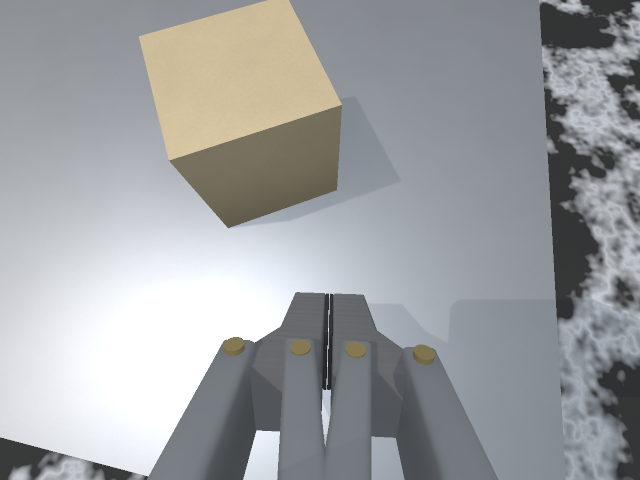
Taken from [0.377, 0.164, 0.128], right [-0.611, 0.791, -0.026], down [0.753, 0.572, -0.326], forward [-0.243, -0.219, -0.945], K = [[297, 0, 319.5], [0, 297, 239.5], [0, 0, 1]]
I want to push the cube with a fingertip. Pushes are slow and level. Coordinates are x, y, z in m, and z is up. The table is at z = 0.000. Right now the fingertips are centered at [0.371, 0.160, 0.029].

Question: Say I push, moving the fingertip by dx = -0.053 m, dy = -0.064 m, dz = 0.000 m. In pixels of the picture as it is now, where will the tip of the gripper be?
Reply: [283, 118]

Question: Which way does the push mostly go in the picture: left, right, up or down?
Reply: up

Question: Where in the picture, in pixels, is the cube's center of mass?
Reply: [253, 125]

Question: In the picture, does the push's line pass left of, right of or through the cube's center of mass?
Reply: Right of it

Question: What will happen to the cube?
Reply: It slides, and turns counterclockwise by about 15° (seen from above).

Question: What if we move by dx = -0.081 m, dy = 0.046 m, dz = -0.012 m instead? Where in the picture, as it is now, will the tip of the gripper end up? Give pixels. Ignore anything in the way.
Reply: [543, 228]

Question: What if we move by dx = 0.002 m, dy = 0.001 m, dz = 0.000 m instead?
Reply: [329, 327]

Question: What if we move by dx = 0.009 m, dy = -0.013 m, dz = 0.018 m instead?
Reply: [271, 312]
